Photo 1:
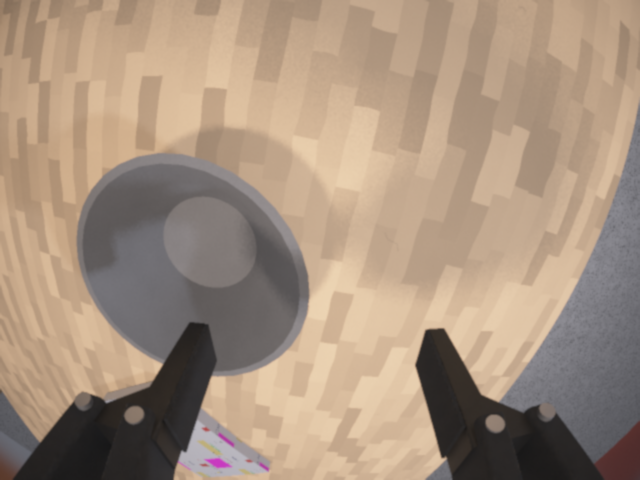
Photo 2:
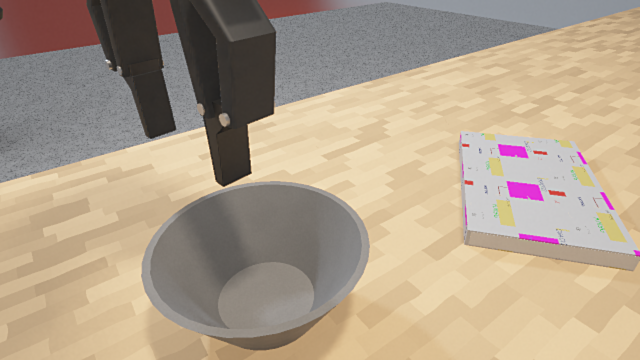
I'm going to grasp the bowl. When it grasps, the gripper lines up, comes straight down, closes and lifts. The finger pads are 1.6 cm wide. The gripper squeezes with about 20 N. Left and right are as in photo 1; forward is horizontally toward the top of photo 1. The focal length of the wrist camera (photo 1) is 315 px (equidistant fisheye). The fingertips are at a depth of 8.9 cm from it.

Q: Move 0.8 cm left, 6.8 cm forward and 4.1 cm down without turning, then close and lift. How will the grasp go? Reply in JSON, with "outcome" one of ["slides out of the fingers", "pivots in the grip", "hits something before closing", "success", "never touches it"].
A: {"outcome": "never touches it"}

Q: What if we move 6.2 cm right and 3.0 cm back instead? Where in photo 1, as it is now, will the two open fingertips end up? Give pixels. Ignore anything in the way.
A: [400, 402] and [538, 382]

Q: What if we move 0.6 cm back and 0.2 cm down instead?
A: [218, 351] and [414, 356]
